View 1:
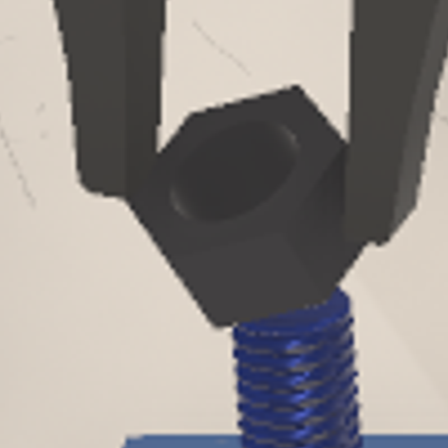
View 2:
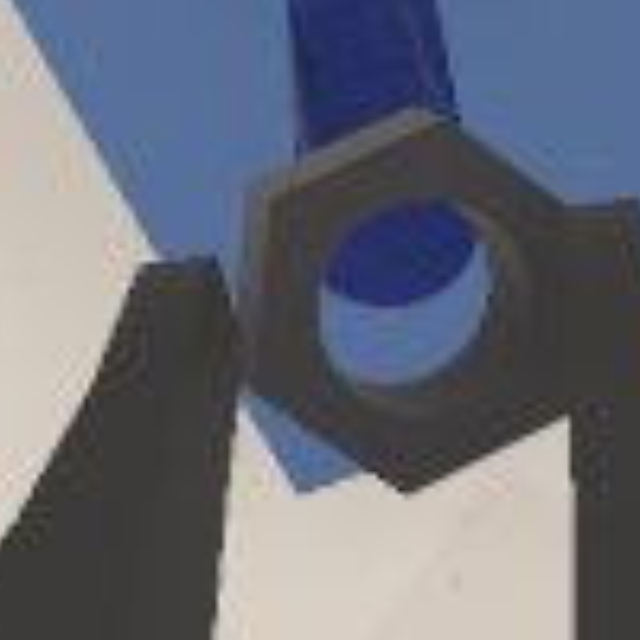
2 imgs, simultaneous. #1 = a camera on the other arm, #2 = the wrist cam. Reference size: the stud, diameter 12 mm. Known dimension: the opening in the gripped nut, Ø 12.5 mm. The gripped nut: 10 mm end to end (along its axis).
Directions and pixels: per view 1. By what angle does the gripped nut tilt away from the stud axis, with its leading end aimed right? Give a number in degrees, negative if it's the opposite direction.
+21.3
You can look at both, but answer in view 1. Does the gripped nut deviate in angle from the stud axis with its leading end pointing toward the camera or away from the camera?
Away
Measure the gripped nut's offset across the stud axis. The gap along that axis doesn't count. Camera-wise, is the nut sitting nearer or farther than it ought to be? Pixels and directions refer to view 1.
nearer
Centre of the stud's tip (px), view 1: (290, 302)
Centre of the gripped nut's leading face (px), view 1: (280, 242)
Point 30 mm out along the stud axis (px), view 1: (268, 4)
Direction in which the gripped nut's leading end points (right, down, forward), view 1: [0.28, 0.66, 0.69]
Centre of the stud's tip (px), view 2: (390, 241)
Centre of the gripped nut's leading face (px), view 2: (391, 284)
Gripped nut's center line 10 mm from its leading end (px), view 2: (425, 308)
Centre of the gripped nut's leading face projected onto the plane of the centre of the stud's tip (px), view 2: (383, 220)
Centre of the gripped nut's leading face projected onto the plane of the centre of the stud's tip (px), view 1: (286, 310)
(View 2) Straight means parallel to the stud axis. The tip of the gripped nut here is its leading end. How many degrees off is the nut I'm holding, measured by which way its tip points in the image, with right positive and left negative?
-10.3°
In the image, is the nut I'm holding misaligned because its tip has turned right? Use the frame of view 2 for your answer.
No
